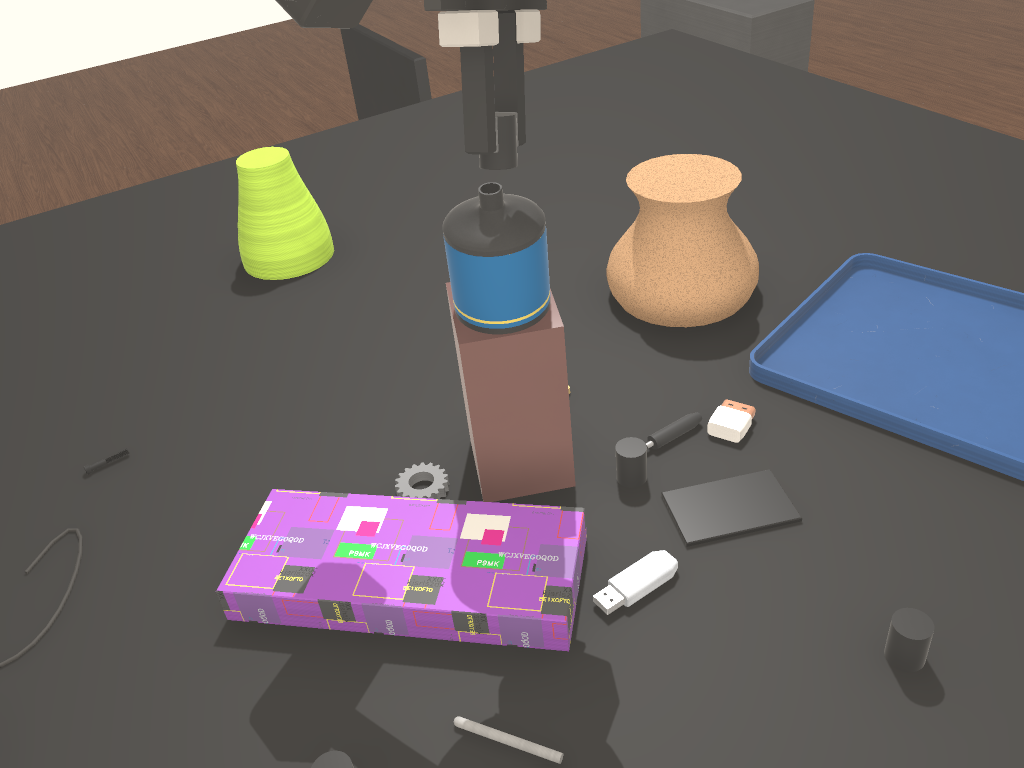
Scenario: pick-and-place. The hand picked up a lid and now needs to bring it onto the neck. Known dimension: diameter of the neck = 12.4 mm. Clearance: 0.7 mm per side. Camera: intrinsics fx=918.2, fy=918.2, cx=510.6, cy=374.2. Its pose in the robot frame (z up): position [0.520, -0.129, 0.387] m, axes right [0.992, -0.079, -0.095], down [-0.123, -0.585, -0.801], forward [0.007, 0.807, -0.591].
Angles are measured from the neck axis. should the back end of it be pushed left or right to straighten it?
left
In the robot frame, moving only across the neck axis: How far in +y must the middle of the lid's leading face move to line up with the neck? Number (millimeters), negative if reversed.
5
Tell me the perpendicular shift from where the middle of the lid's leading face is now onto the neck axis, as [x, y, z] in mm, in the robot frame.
[-5.1, 4.6, 0.5]
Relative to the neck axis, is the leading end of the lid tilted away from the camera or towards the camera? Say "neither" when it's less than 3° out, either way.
Towards
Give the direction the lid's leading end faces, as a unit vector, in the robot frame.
[-0.08, -0.26, -0.96]
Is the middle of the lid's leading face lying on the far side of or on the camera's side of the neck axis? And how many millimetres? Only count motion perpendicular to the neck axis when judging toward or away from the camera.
Camera's side, 4 mm
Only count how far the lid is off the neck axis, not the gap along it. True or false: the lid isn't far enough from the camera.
True
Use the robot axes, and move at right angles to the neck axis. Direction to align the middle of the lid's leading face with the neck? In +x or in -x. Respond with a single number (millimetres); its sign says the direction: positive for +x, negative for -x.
-5
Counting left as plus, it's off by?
-5 mm
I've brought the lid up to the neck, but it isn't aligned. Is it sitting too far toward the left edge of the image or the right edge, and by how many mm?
The right edge, 5 mm
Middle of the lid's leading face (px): [498, 167]
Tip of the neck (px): [490, 188]
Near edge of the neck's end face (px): [490, 194]
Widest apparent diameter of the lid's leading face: 38 px
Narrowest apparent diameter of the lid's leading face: 6 px
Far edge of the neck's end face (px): [489, 182]
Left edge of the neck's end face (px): [477, 189]
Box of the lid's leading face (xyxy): [479, 164, 517, 169]
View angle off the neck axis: 60°
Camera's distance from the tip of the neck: 46.8 cm
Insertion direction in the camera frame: [0.08, 0.74, 0.67]
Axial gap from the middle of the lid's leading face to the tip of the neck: 14 mm
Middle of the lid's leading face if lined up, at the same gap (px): [487, 163]
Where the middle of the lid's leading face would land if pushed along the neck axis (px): [501, 191]
